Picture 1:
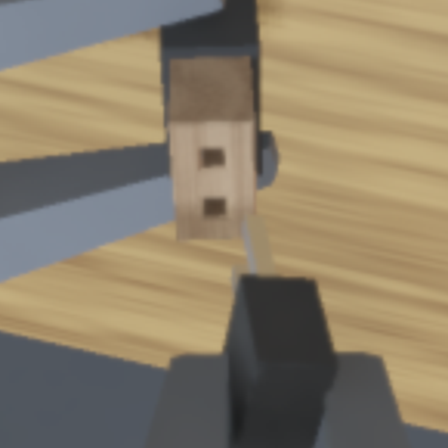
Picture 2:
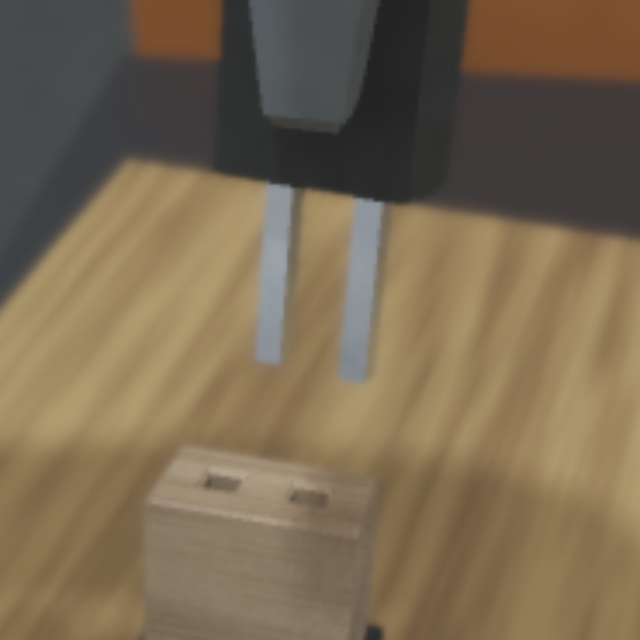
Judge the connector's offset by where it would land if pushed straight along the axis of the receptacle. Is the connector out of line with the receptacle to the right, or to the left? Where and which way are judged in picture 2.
right
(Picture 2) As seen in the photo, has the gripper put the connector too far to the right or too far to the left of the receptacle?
It has put it too far to the right.
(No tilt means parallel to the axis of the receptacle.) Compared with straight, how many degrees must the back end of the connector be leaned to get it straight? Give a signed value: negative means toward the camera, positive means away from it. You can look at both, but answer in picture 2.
-5°
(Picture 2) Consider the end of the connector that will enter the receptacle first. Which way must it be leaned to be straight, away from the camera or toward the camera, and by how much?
Away from the camera, 5°
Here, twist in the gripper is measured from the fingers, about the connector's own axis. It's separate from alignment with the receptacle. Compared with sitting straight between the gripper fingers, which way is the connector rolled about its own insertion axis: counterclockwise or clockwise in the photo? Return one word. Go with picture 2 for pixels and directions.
clockwise
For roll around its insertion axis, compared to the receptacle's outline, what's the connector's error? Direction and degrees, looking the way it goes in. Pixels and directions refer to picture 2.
Clockwise 12°
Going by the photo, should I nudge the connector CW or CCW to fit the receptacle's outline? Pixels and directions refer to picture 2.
Nudge it 12° CCW.
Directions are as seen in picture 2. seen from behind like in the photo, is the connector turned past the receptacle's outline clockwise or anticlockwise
clockwise
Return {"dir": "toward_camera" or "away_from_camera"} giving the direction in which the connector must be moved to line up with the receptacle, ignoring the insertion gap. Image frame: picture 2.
{"dir": "toward_camera"}
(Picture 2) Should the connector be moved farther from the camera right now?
No
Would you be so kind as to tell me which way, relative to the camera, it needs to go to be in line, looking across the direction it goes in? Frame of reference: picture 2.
Toward the camera
